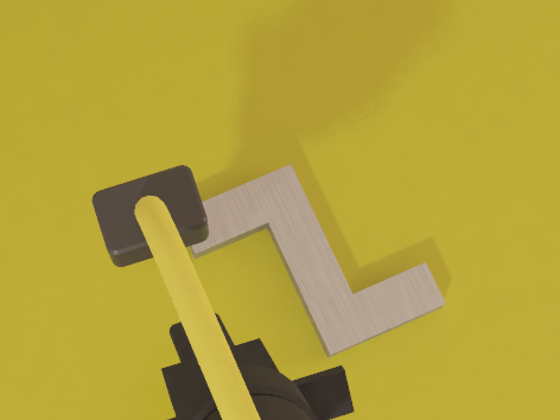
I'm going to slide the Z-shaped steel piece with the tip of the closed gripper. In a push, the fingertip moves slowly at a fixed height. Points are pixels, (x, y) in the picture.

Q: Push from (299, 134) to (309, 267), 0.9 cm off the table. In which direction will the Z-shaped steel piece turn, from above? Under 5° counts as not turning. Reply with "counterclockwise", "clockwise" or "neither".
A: counterclockwise
